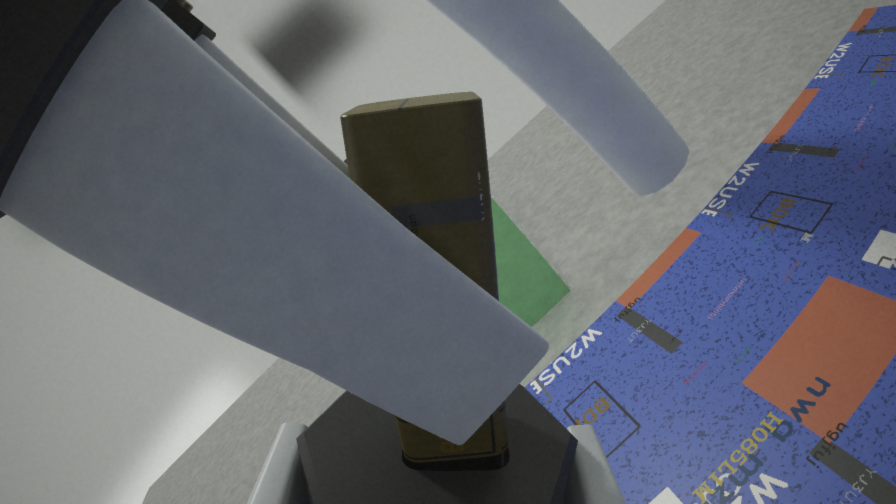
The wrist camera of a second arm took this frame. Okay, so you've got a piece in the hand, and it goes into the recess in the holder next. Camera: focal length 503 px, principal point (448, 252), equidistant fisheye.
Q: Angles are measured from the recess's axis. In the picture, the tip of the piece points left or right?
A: right
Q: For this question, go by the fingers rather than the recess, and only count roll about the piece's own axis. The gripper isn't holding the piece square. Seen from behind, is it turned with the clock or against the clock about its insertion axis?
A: It's turned with the clock.
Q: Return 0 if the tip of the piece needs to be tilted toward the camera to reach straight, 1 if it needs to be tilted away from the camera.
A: 0
